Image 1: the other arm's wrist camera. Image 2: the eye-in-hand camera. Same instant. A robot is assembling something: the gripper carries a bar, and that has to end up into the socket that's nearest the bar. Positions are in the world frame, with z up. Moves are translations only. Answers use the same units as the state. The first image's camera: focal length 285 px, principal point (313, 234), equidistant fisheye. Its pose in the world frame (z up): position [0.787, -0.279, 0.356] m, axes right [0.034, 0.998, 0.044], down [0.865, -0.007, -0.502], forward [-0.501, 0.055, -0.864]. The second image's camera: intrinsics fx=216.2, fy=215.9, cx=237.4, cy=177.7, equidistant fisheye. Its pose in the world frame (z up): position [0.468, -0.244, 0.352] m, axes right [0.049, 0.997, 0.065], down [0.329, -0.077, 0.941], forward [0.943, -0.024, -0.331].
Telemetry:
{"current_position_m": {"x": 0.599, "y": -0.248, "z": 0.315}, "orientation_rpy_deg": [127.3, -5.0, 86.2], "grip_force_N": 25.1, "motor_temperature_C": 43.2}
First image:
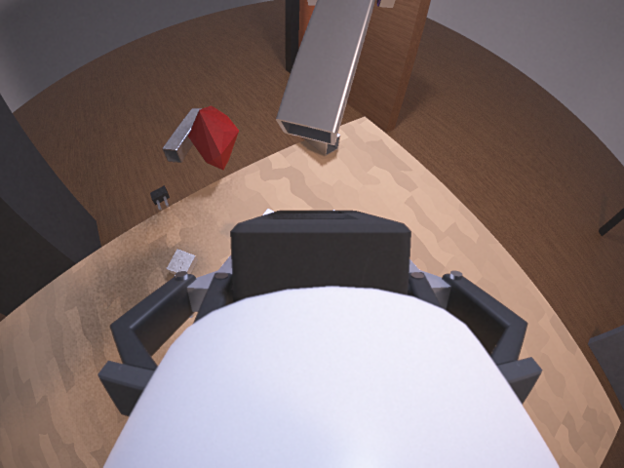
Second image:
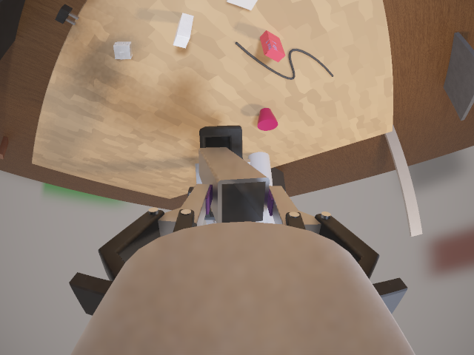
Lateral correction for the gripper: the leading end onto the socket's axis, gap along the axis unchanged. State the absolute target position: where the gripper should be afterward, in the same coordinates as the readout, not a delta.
{"x": 0.596, "y": -0.247, "z": 0.311}
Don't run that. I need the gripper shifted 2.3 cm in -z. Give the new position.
{"x": 0.599, "y": -0.248, "z": 0.292}
